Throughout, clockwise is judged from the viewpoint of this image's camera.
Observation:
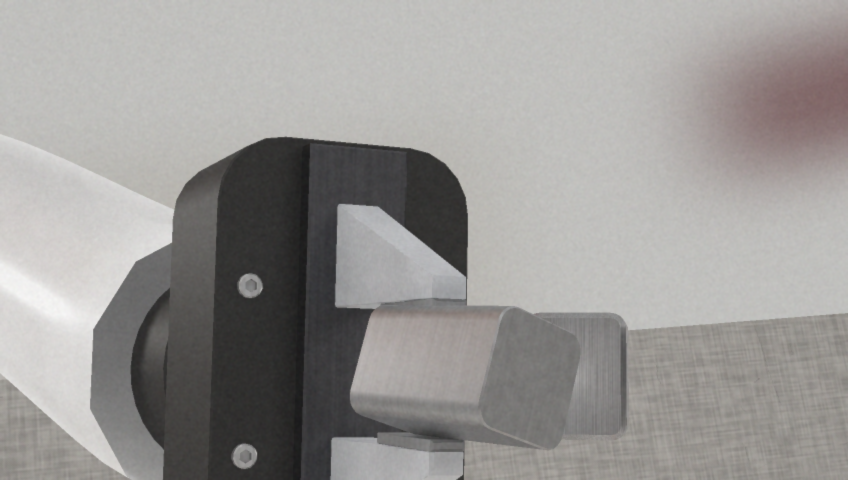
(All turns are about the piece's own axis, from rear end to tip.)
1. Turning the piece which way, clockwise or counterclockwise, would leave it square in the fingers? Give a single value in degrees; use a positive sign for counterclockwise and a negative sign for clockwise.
16
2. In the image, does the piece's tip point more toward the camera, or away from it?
toward
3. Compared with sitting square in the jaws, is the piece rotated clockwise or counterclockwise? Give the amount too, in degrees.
clockwise, 16°
